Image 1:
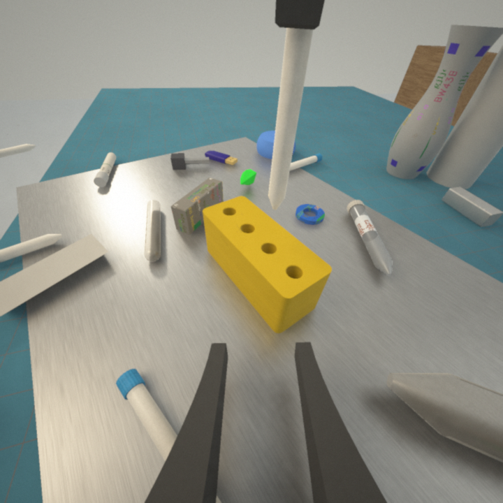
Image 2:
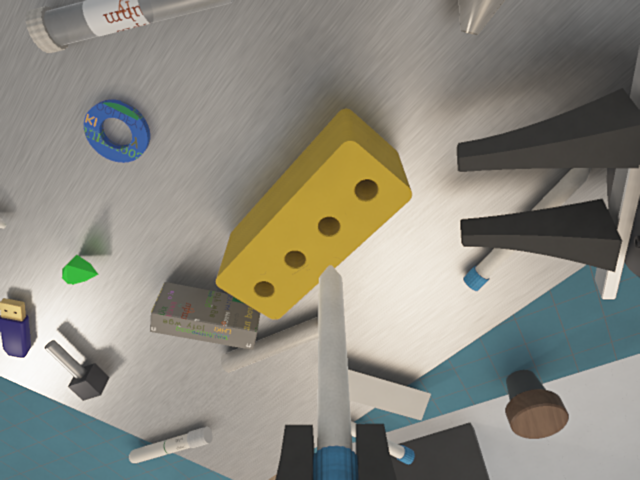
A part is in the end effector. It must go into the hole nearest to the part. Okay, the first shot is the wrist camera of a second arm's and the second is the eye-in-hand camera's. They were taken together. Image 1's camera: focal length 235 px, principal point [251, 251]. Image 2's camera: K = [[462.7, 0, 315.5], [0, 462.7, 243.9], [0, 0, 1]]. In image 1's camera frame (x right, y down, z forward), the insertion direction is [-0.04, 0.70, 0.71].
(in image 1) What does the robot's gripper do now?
It's lined up and straight, so slide it straight in.
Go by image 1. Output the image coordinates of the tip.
[274, 208]
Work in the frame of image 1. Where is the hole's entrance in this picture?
[269, 248]
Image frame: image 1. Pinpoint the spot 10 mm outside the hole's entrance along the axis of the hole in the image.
[270, 236]
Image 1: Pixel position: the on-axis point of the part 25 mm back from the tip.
[281, 163]
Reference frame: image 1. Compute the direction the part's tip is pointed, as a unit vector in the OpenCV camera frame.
[-0.04, 0.70, 0.71]
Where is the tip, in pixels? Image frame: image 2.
[330, 267]
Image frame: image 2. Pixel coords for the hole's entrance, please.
[329, 226]
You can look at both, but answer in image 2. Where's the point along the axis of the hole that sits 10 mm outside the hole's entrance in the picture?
[329, 239]
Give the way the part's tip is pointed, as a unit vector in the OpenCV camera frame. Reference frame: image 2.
[0.01, -0.55, 0.83]
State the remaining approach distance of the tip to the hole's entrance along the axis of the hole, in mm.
29.8 mm
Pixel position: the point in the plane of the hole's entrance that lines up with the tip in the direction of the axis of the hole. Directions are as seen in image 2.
[329, 226]
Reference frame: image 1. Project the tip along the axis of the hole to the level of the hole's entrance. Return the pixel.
[269, 248]
